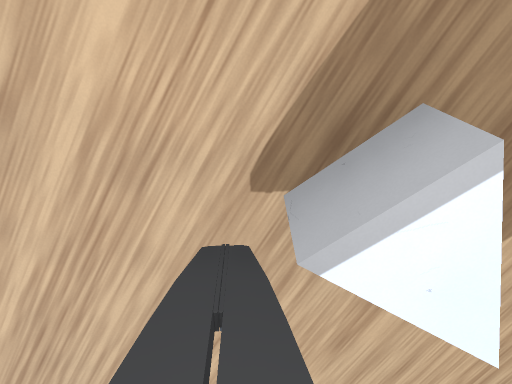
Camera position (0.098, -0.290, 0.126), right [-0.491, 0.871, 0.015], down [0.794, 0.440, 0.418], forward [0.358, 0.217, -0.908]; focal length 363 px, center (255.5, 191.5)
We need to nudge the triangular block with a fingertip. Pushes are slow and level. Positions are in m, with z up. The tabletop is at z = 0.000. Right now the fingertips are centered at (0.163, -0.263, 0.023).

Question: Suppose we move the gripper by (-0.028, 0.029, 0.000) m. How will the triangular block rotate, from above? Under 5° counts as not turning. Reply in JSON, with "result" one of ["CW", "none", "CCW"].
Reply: {"result": "CW"}

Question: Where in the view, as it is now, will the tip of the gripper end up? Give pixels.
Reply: (345, 225)

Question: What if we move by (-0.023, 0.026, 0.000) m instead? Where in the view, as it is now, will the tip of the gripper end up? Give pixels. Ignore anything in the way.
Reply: (328, 233)
